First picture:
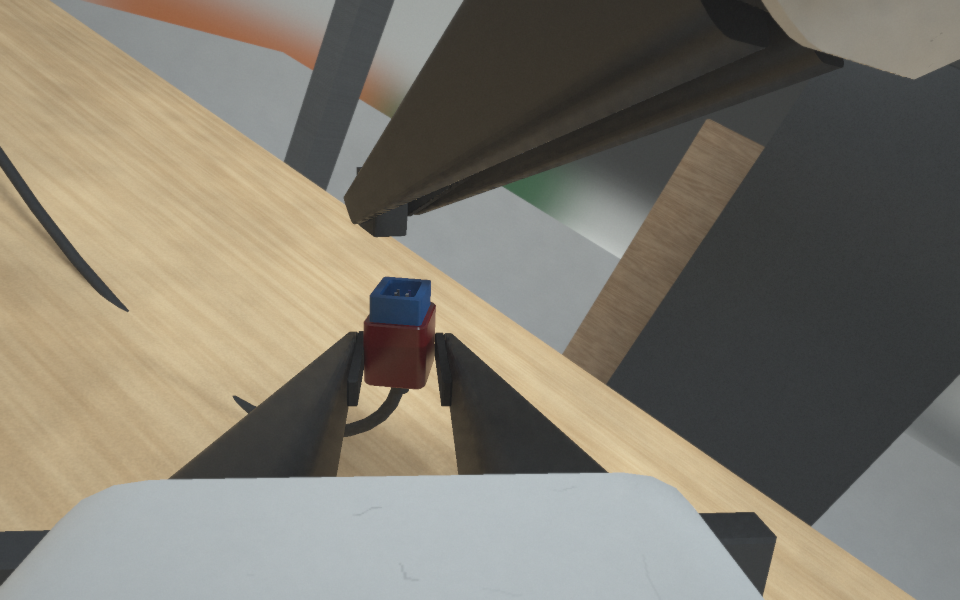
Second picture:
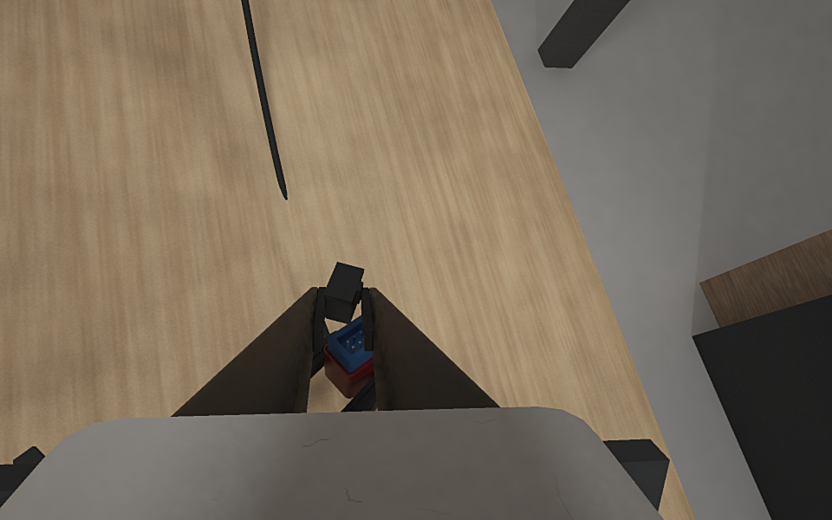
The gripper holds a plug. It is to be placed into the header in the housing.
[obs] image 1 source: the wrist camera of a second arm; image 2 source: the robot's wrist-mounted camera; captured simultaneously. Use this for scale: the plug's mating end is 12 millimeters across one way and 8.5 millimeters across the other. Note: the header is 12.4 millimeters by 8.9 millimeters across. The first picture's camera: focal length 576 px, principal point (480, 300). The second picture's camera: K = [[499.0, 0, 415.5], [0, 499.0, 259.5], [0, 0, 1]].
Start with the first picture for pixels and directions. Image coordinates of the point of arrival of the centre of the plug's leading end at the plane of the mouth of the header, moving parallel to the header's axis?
(381, 290)
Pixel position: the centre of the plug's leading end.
(381, 230)
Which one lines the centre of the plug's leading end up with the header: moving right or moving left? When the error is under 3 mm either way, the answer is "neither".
right
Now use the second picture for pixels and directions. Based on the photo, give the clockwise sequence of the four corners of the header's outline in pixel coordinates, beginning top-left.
(335, 338), (362, 320), (378, 336), (351, 355)
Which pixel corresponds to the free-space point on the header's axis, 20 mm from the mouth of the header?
(359, 302)
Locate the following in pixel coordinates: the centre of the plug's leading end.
(342, 307)
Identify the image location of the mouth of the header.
(357, 337)
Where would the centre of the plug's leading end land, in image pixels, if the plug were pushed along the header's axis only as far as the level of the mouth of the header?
(342, 333)
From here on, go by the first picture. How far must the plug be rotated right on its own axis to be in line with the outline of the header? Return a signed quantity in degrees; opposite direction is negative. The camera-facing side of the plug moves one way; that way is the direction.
-34
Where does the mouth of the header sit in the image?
(401, 288)
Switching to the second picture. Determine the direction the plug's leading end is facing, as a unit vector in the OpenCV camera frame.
[-0.15, 0.64, 0.75]
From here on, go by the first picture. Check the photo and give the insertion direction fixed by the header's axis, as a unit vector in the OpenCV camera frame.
[-0.06, 0.94, 0.35]
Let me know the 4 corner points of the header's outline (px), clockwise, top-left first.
(389, 279), (422, 281), (414, 297), (378, 294)
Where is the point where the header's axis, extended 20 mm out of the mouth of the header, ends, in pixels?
(402, 211)
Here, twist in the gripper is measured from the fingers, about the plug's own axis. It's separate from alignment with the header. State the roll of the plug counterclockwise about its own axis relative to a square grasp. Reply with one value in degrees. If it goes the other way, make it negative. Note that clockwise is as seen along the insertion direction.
-17
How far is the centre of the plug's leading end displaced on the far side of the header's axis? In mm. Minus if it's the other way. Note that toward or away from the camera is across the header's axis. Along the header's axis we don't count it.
-2.1
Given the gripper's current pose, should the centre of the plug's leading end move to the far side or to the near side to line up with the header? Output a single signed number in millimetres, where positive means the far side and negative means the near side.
+2.1
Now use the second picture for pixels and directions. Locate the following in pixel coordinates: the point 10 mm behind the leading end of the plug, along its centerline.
(343, 289)
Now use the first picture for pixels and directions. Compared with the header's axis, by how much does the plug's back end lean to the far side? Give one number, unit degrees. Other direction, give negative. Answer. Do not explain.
-1
